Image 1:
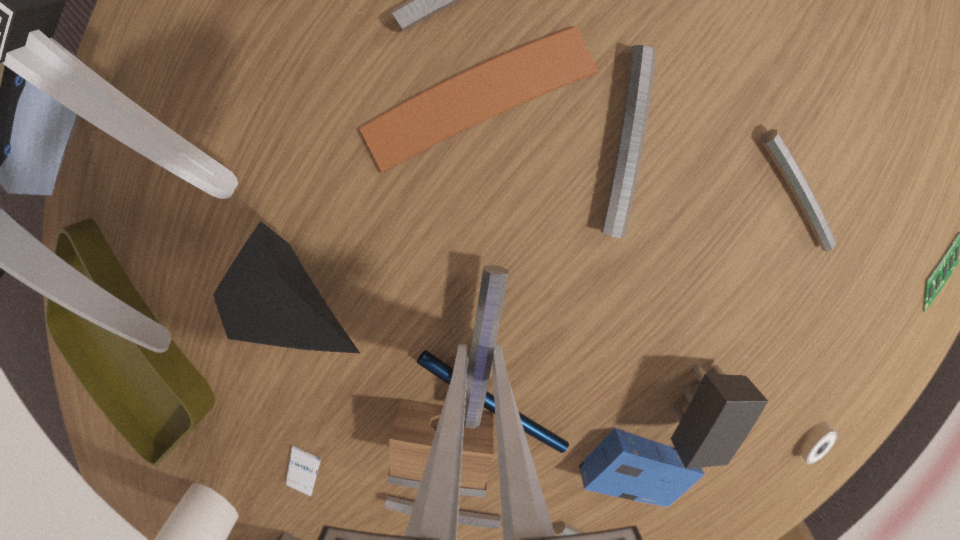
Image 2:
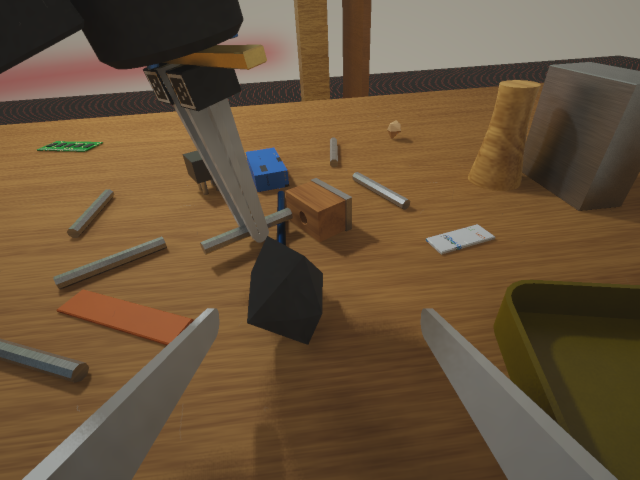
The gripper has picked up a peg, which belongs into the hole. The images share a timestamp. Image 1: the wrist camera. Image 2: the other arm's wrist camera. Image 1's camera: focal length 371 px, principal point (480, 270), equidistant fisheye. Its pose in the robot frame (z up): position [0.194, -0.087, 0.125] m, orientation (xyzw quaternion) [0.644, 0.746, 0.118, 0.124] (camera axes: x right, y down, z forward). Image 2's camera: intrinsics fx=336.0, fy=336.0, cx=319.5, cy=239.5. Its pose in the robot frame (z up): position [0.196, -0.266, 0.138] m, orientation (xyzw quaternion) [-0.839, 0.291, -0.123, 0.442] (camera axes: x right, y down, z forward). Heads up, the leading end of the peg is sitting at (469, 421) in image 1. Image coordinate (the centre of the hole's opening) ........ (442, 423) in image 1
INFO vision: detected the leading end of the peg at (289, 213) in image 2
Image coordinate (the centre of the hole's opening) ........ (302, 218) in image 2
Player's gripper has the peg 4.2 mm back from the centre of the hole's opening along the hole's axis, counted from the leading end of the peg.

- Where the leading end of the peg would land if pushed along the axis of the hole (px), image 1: (468, 428)

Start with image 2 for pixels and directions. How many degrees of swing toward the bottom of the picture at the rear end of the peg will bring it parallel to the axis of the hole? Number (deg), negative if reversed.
0.0
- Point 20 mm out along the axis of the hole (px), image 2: (278, 228)

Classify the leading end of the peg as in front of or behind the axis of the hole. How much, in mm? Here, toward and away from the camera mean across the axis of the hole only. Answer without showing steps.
8.5 mm behind

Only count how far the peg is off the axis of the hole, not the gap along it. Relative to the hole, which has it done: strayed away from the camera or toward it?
away
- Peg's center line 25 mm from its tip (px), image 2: (259, 225)
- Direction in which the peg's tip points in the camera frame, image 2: [0.80, -0.38, 0.46]
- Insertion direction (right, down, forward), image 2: [0.80, -0.38, 0.46]
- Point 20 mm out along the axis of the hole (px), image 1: (447, 387)
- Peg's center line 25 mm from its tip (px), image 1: (478, 372)
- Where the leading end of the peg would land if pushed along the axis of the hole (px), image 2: (294, 211)

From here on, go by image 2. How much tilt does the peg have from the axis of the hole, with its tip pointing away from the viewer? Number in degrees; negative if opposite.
0.0
